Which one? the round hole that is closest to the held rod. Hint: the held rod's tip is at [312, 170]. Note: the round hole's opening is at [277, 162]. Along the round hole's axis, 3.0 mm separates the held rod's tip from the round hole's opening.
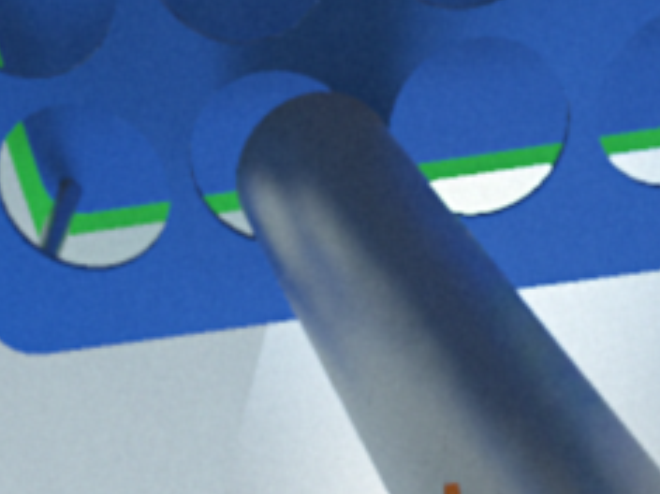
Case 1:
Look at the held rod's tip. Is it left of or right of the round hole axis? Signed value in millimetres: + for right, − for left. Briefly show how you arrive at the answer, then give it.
Tip at [312, 170], round hole at [277, 162]
Gap along the axis ≈ 3.0 mm
Pushed straight in, it lands at [312, 161]
Its miss has a component of 34.9 px right
Scale that way ≈ 6.45 px/mm
Offset = 34.9 / 6.45 = 5.4 mm
So: 5.4
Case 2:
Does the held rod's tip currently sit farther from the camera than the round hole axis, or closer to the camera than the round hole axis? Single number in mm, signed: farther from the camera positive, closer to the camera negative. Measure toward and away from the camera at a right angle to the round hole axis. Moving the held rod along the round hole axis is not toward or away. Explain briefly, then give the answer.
Tip at [312, 170], round hole at [277, 162]
Gap along the axis ≈ 3.0 mm
Pushed straight in, it lands at [312, 161]
Its miss has a component of 2.3 px closer to the camera
Scale that way ≈ 6.36 px/mm
Offset = 2.3 / 6.36 = 0.4 mm
So: -0.4
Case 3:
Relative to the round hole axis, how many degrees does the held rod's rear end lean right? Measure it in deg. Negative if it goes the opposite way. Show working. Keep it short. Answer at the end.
Tip at [312, 170]
50 mm back along its center line: [419, 336]
If it were straight, that would be at [309, 343]
The difference has a component of 110.9 px right
At about 8.12 px/mm, that's 110.9 / 8.12 = 13.7 mm
Its rear end leans asin(13.7 / 50) = 16° that way, so its tip points left
So: 16
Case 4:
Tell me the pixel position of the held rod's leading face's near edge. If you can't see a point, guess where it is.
[315, 100]
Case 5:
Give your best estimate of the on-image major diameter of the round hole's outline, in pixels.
177 px
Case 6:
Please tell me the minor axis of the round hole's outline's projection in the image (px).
171 px
